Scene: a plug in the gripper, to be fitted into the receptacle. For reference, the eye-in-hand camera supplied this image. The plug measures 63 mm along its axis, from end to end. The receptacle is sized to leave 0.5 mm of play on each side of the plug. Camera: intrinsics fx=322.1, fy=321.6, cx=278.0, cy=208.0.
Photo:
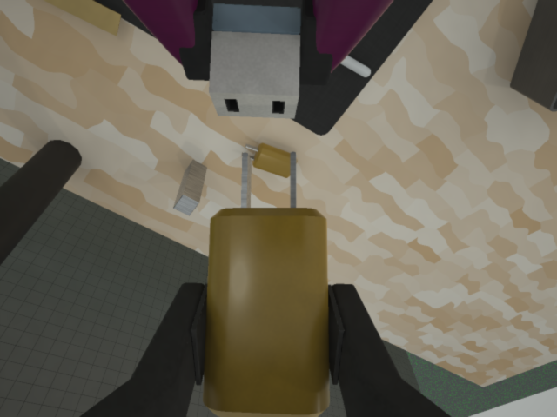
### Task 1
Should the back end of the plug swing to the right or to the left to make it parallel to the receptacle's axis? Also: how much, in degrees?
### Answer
1° left
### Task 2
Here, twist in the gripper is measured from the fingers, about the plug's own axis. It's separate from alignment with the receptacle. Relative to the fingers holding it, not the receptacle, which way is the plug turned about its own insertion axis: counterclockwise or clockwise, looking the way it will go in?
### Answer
Counterclockwise
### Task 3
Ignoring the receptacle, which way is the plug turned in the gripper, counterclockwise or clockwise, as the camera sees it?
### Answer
It's turned counterclockwise in the gripper.
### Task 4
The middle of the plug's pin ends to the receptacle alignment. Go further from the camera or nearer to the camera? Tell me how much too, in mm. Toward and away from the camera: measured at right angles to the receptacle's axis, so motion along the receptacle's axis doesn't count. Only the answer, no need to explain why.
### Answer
0 mm
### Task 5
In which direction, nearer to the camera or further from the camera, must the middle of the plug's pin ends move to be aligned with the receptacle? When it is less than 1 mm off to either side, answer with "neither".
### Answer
neither
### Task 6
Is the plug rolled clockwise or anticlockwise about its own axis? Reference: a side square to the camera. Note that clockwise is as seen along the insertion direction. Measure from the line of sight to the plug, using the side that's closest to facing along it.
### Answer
Anticlockwise
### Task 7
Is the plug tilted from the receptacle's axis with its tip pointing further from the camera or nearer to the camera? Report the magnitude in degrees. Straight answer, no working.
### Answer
2° further
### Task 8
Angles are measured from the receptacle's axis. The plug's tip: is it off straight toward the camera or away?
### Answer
Away, by 2°.
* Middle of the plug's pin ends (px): (270,155)
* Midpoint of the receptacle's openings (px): (255,106)
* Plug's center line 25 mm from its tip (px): (269,247)
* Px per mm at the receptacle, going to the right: 3.6
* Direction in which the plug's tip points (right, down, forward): [0.01, -0.99, 0.15]
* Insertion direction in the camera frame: [0.03, -0.99, 0.11]
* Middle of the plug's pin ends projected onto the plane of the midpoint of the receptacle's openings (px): (271,108)
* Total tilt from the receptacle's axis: 3°
